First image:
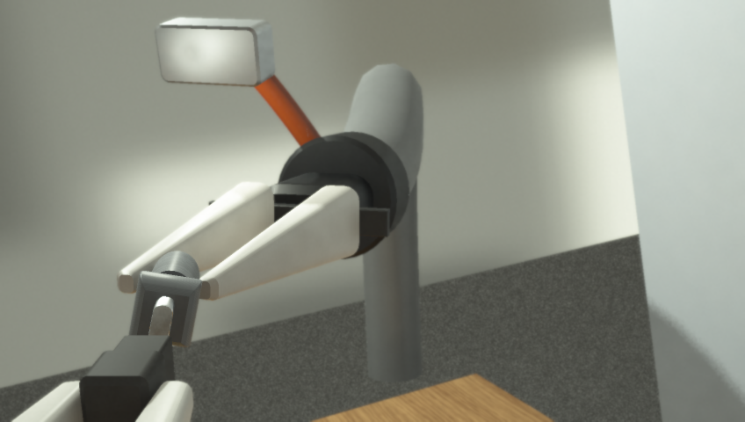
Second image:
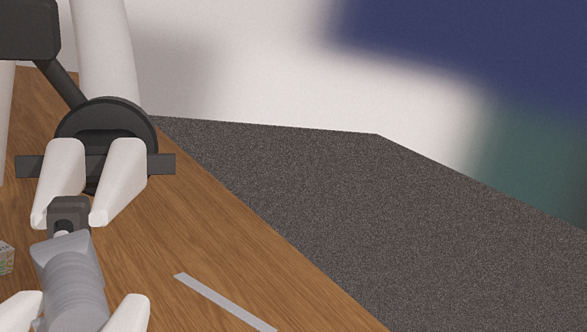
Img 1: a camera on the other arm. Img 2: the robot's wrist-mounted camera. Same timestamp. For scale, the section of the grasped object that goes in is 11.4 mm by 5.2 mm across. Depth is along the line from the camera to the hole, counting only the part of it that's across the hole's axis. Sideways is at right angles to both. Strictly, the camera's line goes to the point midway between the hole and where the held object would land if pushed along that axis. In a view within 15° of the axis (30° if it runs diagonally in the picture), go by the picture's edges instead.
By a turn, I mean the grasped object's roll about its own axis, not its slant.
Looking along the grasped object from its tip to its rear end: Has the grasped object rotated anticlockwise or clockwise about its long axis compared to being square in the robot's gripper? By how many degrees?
11 degrees clockwise

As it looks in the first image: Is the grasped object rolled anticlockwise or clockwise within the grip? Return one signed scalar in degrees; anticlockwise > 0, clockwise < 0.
-11

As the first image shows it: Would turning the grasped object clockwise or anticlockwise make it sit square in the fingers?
anticlockwise

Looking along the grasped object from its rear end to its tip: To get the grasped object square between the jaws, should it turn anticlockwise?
no
